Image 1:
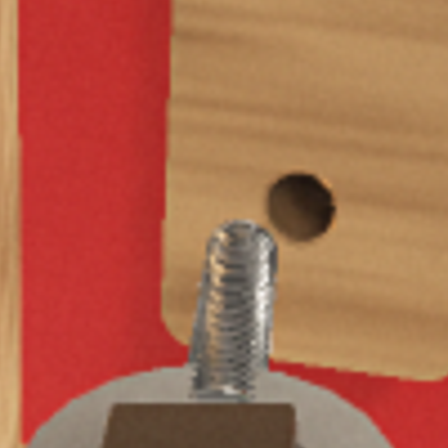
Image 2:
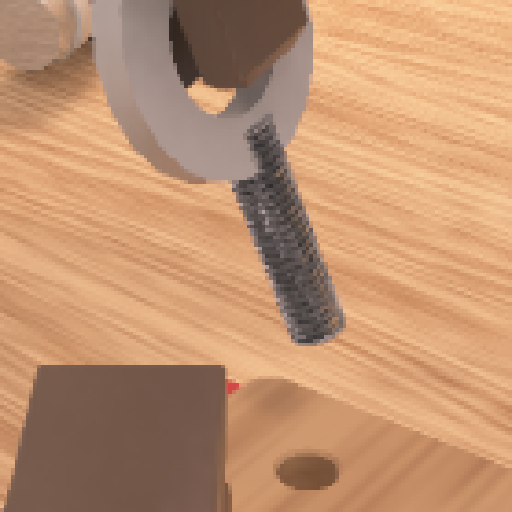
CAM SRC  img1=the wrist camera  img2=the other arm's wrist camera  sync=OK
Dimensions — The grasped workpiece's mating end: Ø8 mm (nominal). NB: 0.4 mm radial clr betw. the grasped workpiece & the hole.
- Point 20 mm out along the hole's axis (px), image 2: (311, 347)
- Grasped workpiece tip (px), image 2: (318, 330)
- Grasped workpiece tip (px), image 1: (242, 249)
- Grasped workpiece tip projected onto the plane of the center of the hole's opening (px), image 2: (314, 461)
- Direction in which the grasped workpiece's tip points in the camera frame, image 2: [0.32, 0.79, 0.52]

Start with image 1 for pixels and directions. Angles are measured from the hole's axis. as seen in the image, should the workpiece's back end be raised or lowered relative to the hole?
it should be raised.

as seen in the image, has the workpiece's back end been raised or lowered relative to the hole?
it's been lowered.
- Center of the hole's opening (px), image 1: (299, 208)
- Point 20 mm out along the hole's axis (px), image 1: (263, 246)
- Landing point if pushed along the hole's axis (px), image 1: (283, 208)
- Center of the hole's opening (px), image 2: (307, 469)
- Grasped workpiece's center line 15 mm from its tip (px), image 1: (233, 327)

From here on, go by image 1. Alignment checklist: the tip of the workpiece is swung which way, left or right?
left

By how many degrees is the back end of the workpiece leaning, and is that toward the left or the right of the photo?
9°, toward the right.
